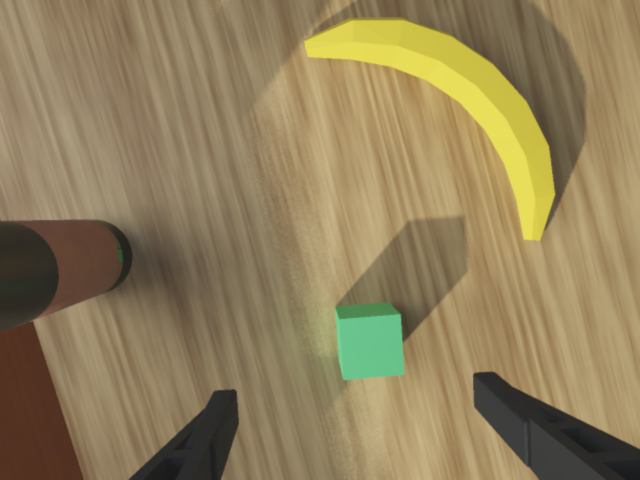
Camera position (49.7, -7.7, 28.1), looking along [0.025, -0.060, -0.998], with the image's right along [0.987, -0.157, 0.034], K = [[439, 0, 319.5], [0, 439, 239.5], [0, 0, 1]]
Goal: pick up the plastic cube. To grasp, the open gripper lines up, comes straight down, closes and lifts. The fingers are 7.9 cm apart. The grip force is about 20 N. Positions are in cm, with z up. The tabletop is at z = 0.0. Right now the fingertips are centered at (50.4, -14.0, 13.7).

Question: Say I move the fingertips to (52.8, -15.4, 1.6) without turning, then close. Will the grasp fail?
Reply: No.

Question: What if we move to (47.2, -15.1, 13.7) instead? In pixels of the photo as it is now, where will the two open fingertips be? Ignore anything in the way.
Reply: (147, 454) and (383, 437)

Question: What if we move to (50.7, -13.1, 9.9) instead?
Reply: (254, 345) and (441, 333)
